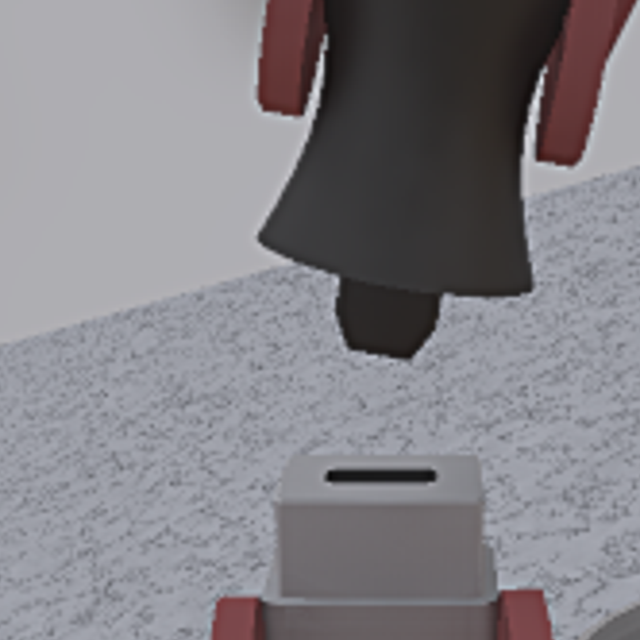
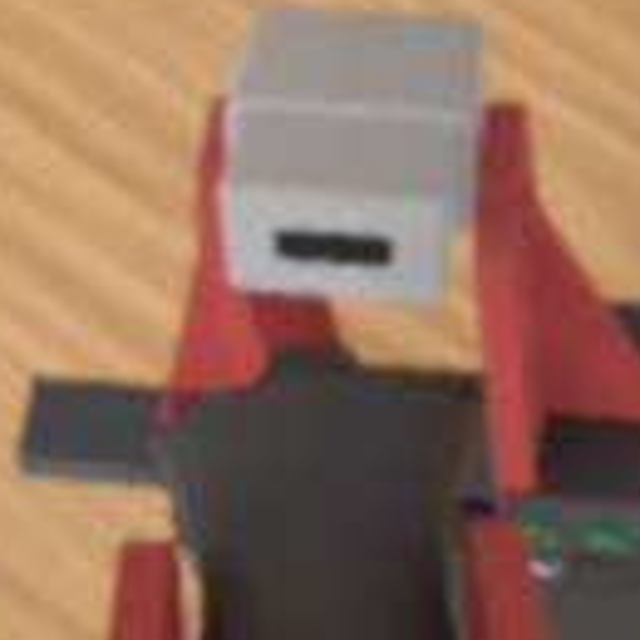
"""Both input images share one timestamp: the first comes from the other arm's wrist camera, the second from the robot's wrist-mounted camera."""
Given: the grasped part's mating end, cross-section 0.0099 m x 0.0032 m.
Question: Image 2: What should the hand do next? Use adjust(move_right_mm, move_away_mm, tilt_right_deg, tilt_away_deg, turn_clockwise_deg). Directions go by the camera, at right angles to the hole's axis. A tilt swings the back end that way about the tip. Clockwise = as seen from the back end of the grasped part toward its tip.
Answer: adjust(0.0, 0.3, -11, -2, -2)
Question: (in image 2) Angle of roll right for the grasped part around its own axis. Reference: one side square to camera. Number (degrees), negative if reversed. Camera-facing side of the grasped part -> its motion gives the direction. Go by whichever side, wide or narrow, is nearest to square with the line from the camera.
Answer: 0
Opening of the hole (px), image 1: (380,475)
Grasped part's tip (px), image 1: (379,352)
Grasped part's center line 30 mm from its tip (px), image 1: (434,46)
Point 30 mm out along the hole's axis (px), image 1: (376,172)
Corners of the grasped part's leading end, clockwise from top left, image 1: (347,343), (412,355), (411,361), (346,349)
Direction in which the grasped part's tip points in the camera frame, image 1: [-0.16, 0.94, 0.28]
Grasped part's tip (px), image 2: (312,351)
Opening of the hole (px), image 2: (333,248)
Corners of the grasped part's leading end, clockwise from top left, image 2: (274,345), (349,342), (349,356), (275,360)
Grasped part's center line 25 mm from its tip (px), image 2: (324,606)
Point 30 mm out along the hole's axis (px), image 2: (278,519)
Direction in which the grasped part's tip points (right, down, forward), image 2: [-0.02, -0.73, 0.68]
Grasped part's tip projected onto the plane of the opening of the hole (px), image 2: (333,246)
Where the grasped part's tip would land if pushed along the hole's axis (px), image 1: (381,474)
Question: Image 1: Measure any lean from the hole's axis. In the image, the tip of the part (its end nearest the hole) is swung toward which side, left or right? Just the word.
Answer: left
